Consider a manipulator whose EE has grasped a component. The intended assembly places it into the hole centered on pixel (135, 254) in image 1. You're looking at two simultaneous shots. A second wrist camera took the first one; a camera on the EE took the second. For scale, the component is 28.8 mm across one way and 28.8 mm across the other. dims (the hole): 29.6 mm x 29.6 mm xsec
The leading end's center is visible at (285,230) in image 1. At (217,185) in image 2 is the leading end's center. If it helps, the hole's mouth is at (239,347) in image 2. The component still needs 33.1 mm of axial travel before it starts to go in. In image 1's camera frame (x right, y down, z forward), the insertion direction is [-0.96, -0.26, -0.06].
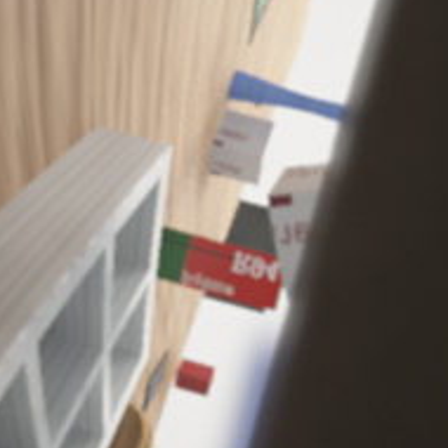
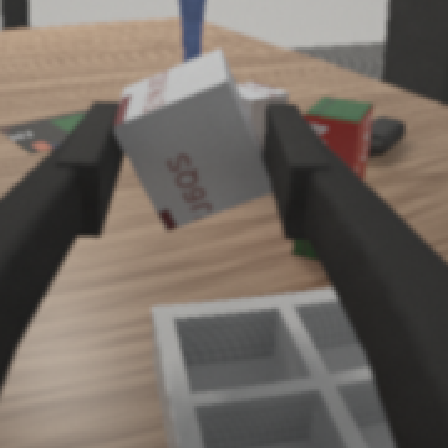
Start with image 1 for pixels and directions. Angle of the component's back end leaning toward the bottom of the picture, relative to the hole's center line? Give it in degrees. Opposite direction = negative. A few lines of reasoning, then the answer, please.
Leading end at (285,230)
10 mm back along its center line: (320,226)
If it were straight, that would be at (320,239)
The difference has a component of 12.5 px toward the top of the picture
At about 3.63 px/mm, that's 12.5 / 3.63 = 3.4 mm
Its back end leans asin(3.4 / 10) = 20° that way, so its leading end points toward the bottom of the picture
Final answer: -20

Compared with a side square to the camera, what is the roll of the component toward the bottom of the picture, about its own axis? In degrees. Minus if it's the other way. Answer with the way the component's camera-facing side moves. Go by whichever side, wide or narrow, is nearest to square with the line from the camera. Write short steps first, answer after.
Across its leading end, its midline runs from (276,180) to (293,277)
Square to the camera, that would run from (279,178) to (290,282)
So it's rolled about 19° toward the bottom of the picture
Final answer: 19

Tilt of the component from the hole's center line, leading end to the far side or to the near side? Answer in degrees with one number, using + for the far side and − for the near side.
13

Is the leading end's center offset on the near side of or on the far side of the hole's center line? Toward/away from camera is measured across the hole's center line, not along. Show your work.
Image 1: leading end at (285,230), hole at (135,254)
Image 2: leading end at (217,185), hole at (239,347)
Let g be the gap along the axis, d the offset away from image 1's camera, and s the offset downward in image 1
s ≈ -16.4 mm
In image 1 it looks 37.4 mm out along the axis: 0.97 g + 0.25 d + 0.02 s = 37.4
In image 2 it looks 42.5 mm out along the axis: 0.76 g + 0.61 d - 0.2 s = 42.5
Solving: g = 32.9 mm, d = 23.3 mm
Final answer: Far side

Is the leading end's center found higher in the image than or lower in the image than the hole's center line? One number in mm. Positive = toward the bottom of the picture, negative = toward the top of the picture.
-16.4

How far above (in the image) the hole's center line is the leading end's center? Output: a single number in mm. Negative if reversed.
16.4

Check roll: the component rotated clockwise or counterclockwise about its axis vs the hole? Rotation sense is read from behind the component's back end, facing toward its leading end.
Clockwise
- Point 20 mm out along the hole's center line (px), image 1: (214,277)
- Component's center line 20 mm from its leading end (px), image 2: (188,122)
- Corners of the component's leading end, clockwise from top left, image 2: (170,180), (261,145), (274,192), (166,232)
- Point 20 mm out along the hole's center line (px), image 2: (243,283)
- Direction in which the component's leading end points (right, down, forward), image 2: [0.40, 0.85, 0.33]
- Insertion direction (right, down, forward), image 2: [0.00, 0.95, 0.32]
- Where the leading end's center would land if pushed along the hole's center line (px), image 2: (214,287)
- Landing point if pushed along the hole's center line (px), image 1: (171,198)

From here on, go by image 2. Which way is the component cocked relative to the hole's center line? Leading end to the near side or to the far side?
Far side
